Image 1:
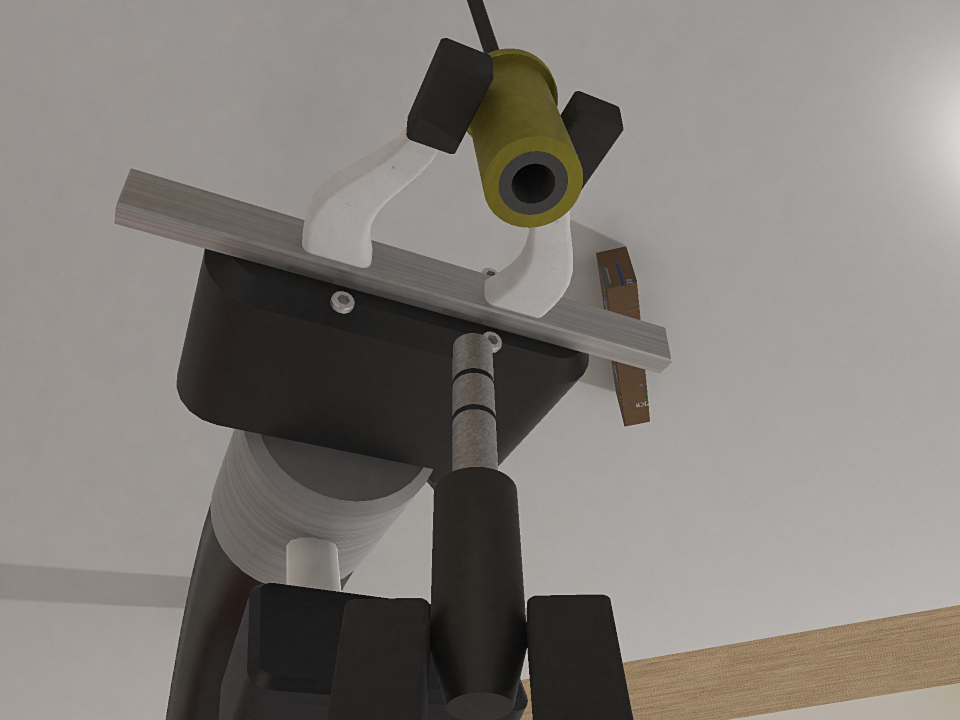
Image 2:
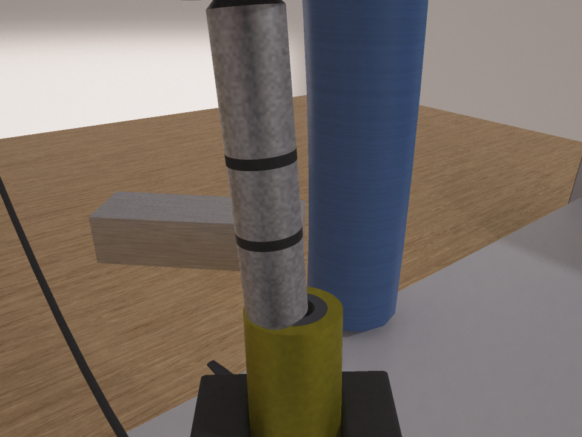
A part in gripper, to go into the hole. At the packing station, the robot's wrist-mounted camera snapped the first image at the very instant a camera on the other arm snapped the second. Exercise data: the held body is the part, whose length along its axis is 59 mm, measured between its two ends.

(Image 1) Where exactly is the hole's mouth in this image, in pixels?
[533, 183]
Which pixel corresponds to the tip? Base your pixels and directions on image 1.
[472, 343]
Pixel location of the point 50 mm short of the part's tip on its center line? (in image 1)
[478, 632]
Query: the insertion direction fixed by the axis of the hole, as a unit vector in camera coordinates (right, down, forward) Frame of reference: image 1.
[-0.10, -0.65, 0.75]
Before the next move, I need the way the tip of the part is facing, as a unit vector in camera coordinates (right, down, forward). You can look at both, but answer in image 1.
[-0.03, -0.69, 0.73]
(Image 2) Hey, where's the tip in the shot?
[277, 316]
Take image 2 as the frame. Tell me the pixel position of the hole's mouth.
[292, 308]
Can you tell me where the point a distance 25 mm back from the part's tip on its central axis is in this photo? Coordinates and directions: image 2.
[251, 60]
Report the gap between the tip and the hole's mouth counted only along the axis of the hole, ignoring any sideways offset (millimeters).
12.3 mm
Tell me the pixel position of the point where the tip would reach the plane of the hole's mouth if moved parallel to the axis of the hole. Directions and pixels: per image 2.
[280, 415]
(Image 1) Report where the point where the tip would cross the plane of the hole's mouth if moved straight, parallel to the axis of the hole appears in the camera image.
[465, 299]
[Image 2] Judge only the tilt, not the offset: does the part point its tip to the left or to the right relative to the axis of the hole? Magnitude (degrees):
right, 3°
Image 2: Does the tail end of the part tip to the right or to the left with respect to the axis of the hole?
left
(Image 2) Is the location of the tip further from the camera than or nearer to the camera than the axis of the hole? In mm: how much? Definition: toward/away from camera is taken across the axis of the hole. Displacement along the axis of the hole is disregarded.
nearer, 24.0 mm
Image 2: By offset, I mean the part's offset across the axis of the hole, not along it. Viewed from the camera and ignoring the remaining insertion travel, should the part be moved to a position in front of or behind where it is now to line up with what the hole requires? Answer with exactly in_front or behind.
behind
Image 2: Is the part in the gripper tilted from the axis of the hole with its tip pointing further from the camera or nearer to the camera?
further
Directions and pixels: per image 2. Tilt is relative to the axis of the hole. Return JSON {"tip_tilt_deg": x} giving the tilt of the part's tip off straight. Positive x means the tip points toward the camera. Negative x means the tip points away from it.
{"tip_tilt_deg": -4}
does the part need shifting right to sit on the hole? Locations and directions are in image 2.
yes
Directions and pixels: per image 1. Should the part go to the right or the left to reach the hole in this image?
The right
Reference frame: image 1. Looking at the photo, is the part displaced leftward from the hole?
Yes
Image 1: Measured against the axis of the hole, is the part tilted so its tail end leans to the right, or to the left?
left
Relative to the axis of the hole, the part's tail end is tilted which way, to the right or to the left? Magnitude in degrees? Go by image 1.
left, 5°
